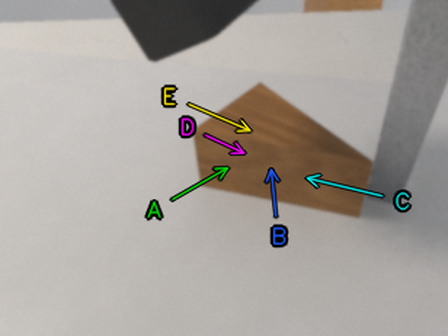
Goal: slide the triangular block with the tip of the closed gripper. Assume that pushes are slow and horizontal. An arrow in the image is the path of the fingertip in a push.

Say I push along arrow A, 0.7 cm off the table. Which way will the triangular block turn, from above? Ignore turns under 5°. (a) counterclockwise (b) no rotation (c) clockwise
c
